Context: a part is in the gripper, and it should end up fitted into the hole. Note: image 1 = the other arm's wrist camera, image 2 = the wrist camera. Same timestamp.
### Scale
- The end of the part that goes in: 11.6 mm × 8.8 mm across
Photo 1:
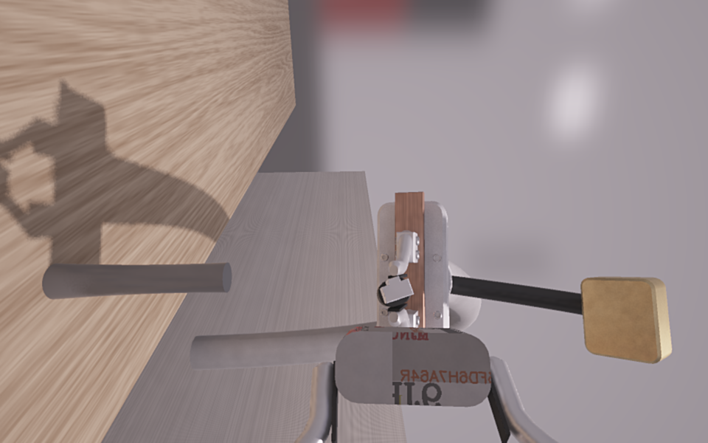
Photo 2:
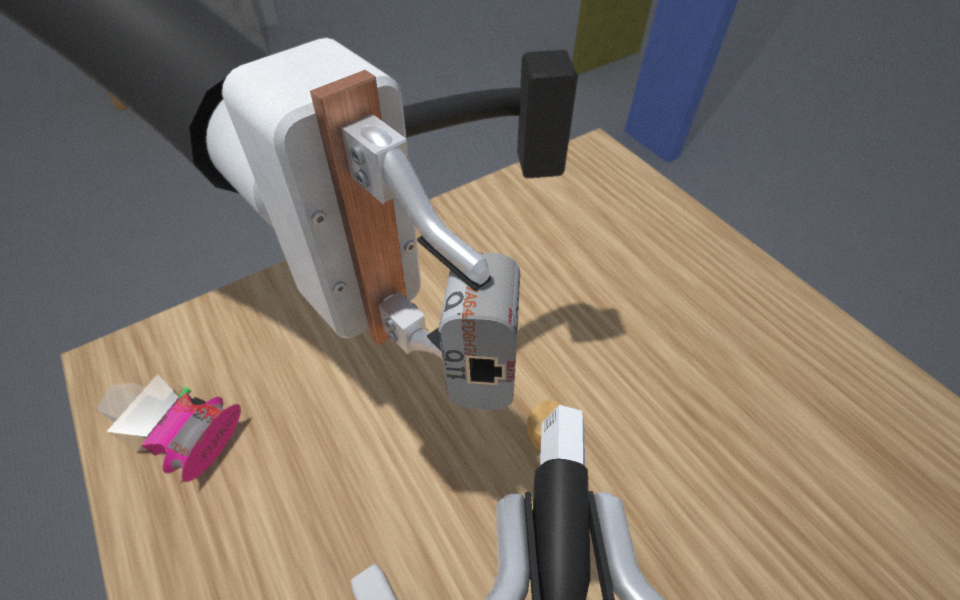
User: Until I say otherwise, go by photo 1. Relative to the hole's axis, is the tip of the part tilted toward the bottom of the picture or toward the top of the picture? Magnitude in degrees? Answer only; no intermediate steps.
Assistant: up, 1°

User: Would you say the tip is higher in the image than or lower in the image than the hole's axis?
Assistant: higher

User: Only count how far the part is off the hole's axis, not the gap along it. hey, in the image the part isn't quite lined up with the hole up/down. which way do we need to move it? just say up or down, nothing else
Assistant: down

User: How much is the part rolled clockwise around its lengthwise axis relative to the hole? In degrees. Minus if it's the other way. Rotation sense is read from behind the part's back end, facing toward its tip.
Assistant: 19

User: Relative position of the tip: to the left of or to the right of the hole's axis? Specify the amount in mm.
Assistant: left, 1.2 mm

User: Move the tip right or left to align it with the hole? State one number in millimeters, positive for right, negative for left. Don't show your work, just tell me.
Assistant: 1.2
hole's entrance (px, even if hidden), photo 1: (404, 353)
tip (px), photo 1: (397, 290)
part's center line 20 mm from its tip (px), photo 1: (393, 292)
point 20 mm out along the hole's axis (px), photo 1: (400, 346)
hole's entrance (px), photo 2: (482, 370)
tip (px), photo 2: (561, 416)
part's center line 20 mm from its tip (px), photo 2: (560, 489)
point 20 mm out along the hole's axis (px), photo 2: (474, 434)
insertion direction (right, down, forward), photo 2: [0.10, -0.74, 0.66]
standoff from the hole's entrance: 12.1 mm
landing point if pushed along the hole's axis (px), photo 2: (561, 379)
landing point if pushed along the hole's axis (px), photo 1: (399, 290)
